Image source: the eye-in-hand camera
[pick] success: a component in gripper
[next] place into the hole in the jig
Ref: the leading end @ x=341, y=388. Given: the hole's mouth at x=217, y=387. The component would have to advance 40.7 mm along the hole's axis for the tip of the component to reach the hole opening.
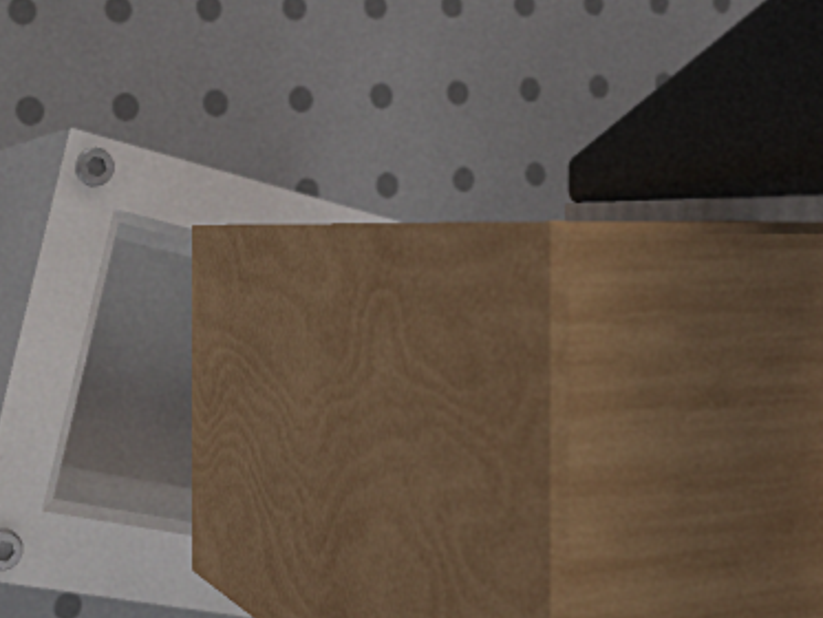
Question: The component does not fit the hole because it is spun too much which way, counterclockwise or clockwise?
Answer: counterclockwise
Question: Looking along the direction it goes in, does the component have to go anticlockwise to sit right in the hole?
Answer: No
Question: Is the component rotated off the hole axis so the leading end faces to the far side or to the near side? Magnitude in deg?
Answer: 0°
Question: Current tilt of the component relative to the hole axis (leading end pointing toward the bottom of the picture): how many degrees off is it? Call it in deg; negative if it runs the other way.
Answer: 0
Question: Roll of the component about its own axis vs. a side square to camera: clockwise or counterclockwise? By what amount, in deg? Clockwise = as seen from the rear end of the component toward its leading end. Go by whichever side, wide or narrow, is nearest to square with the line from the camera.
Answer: Counterclockwise, 16°
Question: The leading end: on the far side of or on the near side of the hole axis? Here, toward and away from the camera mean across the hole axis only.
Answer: Far side
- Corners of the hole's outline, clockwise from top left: x=121, y=222, x=363, y=285, x=307, y=543, x=55, y=501
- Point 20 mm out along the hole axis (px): x=263, y=403
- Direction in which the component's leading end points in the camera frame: [-0.36, 0.00, 0.93]
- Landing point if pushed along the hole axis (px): x=235, y=359
